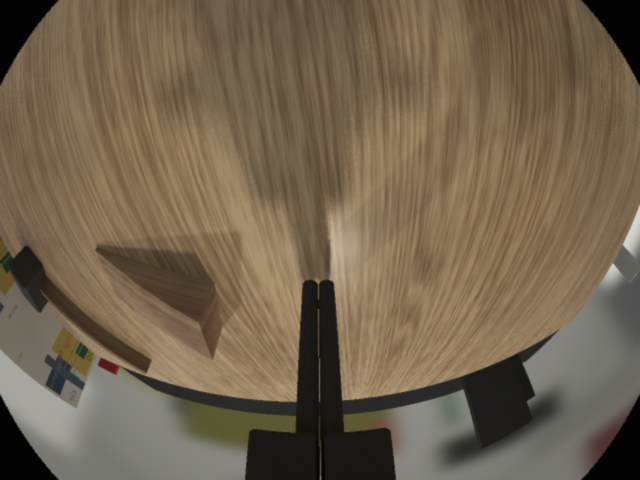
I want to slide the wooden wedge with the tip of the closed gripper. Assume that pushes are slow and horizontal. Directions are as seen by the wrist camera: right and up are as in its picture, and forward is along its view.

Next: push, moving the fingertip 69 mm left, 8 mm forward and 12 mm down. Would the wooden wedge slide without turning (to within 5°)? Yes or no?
Yes
